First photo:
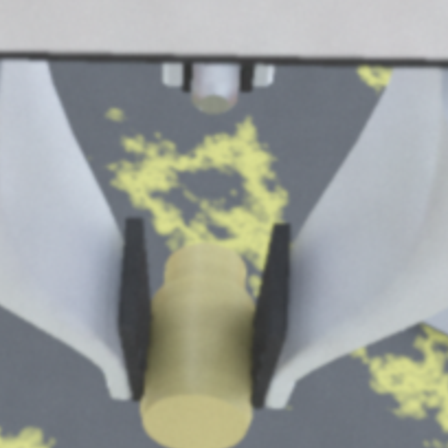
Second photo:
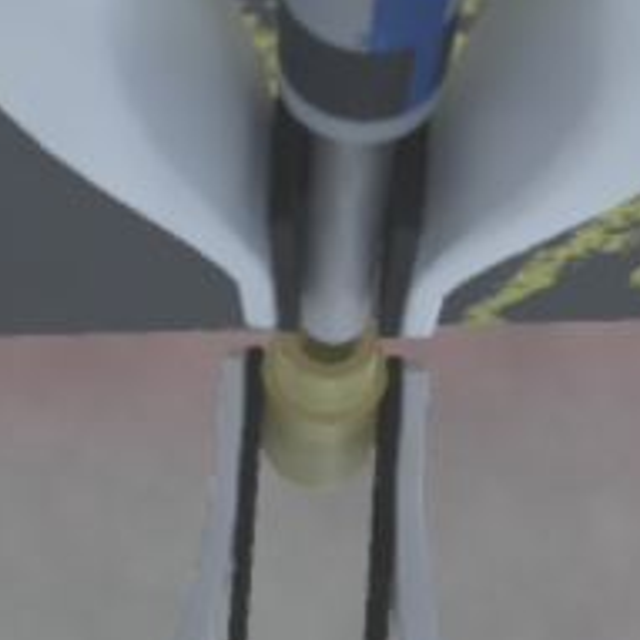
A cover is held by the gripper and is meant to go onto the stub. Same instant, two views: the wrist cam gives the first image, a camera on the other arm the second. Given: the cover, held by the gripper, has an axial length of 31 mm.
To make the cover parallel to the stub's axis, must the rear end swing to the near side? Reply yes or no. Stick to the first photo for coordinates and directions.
no
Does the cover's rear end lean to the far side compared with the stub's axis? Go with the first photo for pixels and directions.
no
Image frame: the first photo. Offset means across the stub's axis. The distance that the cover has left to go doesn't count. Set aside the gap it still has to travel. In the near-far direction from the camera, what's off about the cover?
It's too far from the camera.
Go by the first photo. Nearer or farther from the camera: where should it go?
nearer
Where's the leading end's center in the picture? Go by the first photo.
[205, 269]
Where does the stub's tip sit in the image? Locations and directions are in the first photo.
[214, 104]
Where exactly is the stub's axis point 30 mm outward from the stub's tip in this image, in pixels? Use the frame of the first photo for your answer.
[205, 256]
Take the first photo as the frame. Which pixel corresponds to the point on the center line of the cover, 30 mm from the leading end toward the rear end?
[195, 422]
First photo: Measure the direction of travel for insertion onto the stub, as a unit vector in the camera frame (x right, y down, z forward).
[0.10, -0.90, 0.41]
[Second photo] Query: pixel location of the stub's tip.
[333, 314]
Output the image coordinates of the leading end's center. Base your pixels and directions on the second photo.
[328, 336]
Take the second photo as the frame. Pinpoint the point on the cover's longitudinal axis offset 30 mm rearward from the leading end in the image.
[316, 440]
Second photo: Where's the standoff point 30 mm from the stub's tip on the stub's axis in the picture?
[324, 397]
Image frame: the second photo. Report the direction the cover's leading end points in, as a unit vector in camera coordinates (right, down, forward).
[-0.01, -0.51, -0.86]
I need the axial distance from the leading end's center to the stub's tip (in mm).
27.6 mm
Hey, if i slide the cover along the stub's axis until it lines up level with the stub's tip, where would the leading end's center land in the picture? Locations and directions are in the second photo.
[337, 252]
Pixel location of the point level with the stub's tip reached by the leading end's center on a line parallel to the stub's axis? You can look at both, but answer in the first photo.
[212, 133]
